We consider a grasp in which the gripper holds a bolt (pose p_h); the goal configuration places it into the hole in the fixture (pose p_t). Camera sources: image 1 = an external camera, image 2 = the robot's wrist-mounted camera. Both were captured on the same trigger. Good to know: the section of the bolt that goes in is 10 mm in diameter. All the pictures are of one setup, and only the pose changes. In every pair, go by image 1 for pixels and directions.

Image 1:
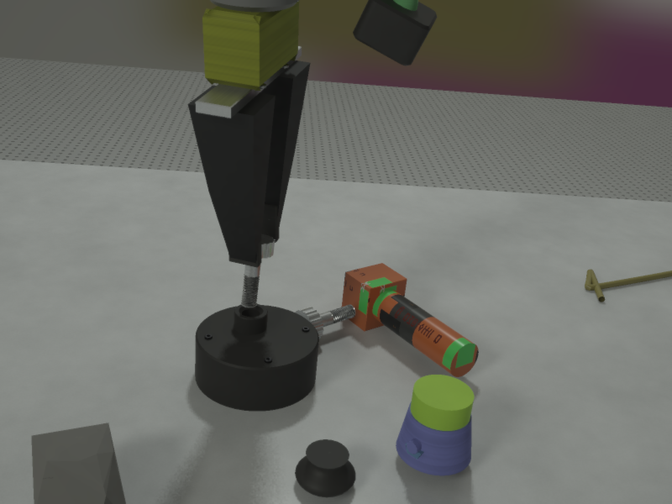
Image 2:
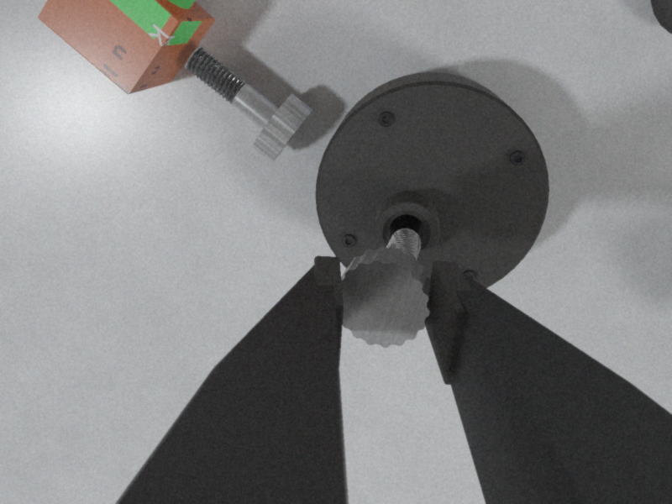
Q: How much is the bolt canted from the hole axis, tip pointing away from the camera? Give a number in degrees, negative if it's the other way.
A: -7.3
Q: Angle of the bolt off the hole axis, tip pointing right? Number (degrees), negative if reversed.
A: -3.1
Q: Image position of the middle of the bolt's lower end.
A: (248,305)

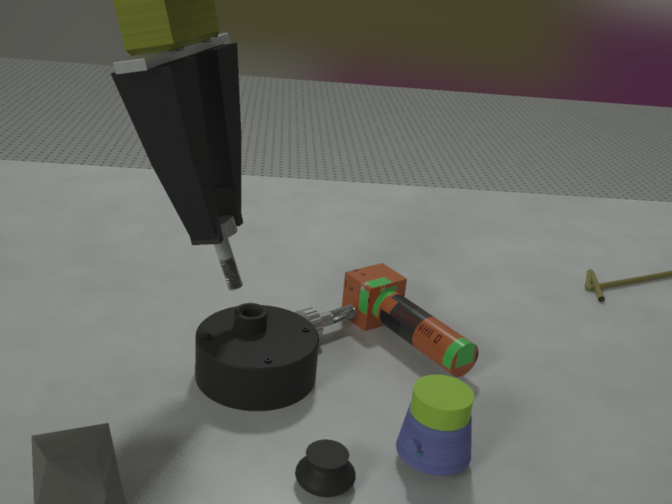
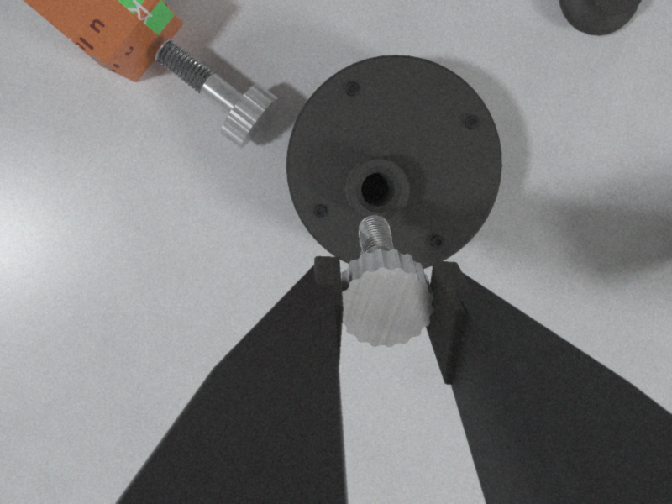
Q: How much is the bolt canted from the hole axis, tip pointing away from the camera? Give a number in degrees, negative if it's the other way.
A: -8.4
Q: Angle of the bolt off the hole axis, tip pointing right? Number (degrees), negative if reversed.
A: 18.9
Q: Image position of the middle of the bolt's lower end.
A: (235,287)

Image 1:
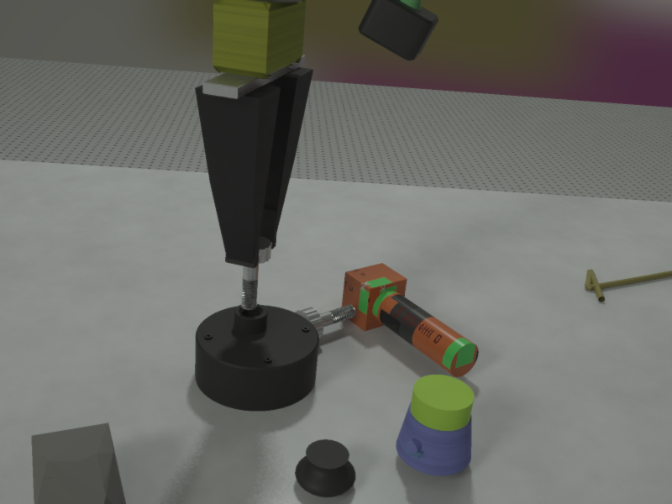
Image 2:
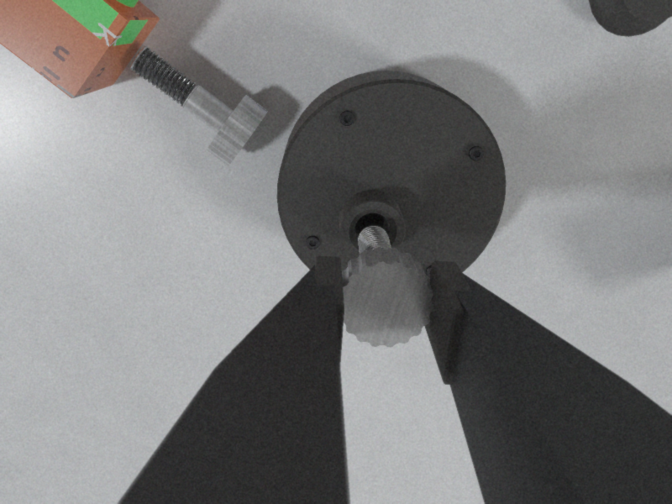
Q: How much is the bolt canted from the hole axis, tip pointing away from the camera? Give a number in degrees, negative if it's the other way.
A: -0.8
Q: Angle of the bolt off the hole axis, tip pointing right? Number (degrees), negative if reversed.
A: -0.2
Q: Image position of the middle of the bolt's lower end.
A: (248,306)

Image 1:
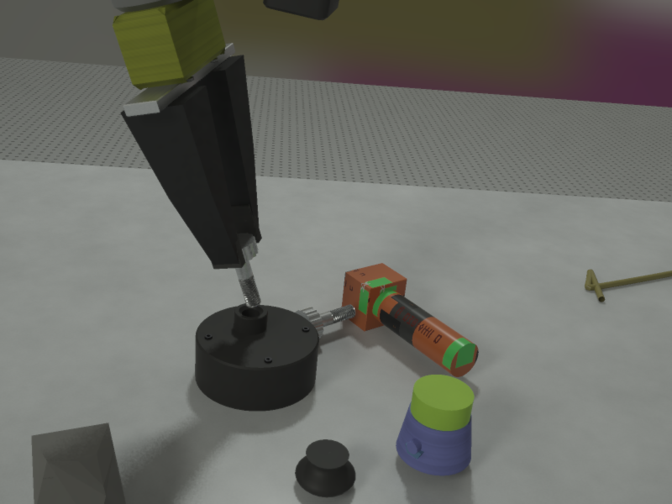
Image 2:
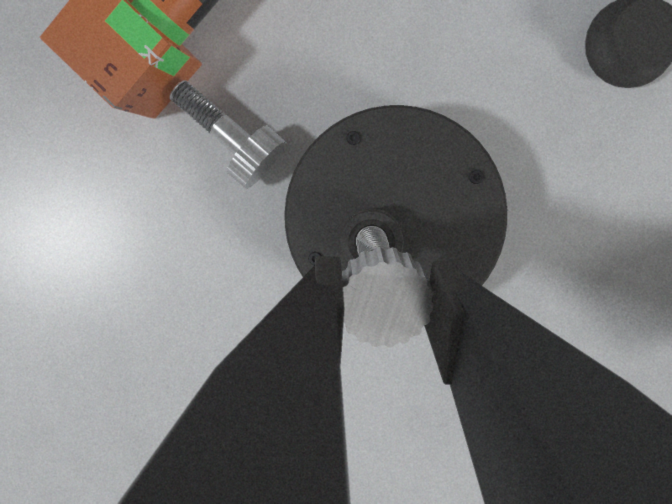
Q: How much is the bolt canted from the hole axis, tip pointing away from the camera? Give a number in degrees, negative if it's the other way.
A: 1.9
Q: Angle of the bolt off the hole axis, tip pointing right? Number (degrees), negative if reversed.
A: 16.8
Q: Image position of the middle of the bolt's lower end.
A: (253,303)

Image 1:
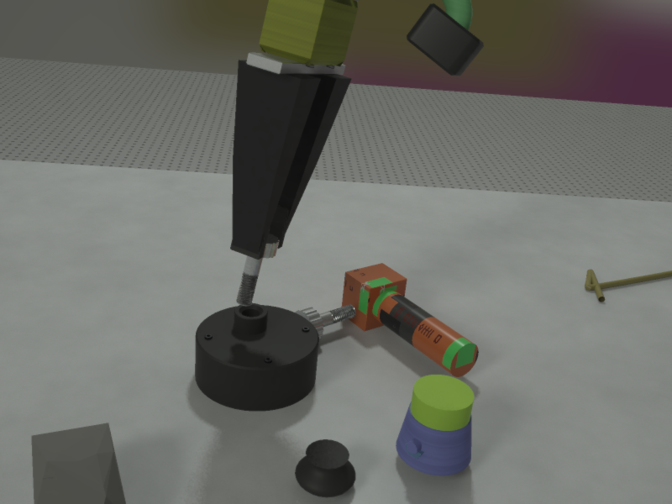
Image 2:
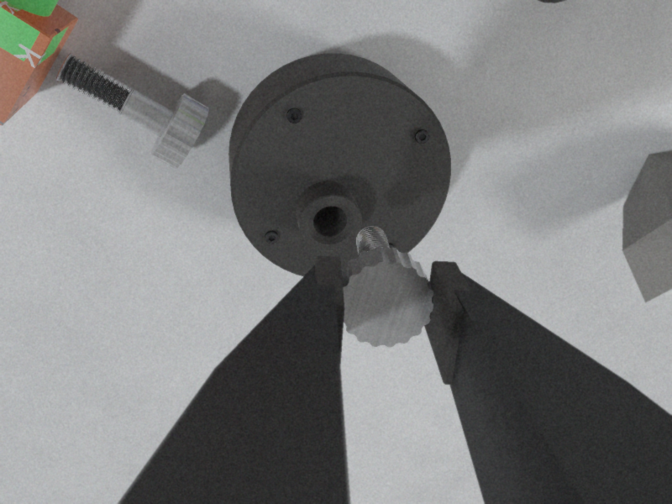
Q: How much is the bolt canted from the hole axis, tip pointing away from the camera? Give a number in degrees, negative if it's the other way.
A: -5.8
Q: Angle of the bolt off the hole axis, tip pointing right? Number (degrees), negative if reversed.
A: -10.3
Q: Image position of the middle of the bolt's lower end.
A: (243,303)

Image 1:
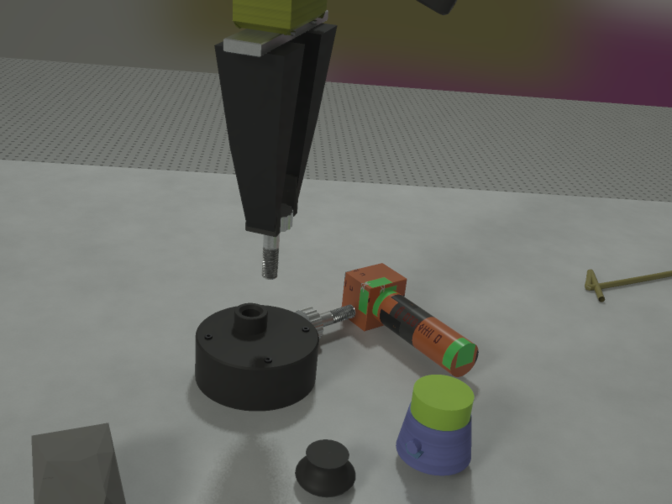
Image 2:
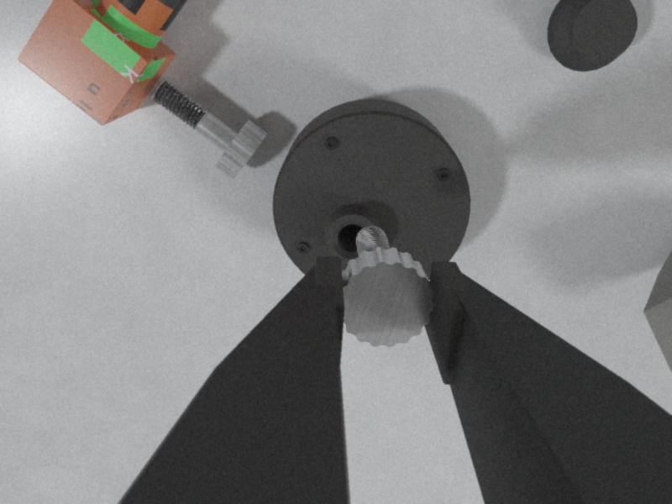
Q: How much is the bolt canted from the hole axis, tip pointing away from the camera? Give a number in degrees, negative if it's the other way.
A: 2.9
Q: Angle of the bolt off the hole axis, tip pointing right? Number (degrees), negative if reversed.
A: 0.4
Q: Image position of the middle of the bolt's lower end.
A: (269,276)
